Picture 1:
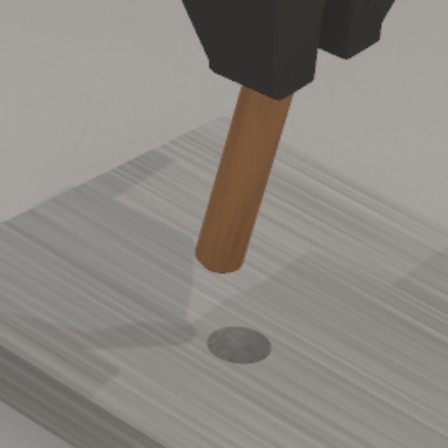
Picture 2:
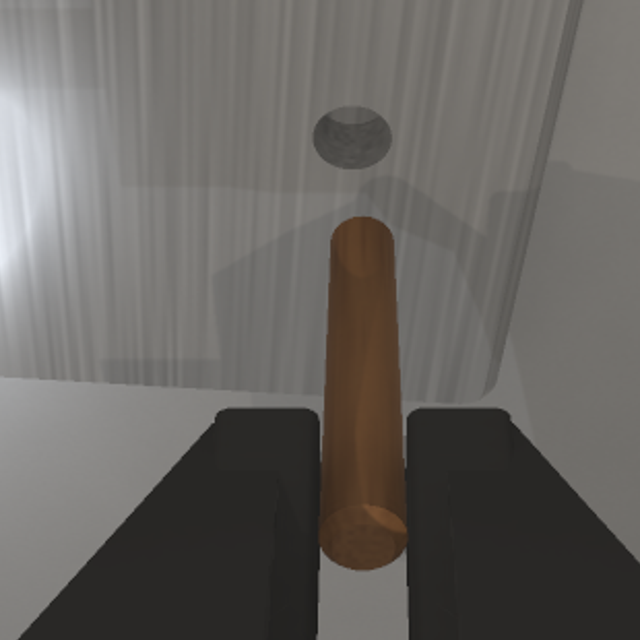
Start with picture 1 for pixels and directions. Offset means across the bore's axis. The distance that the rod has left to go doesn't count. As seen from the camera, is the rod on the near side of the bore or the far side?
far

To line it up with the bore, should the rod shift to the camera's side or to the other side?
the camera's side

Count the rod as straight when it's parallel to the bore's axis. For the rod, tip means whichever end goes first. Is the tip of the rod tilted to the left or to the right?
The tip is tilted to the left.

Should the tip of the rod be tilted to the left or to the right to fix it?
The tip should be tilted to the right.

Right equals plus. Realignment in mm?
3.8 mm

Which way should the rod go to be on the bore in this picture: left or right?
right

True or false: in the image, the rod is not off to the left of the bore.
False

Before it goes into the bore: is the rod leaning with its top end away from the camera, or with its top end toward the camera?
toward

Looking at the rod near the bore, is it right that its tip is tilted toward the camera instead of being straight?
No

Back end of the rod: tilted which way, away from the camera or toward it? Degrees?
Toward the camera, 5°
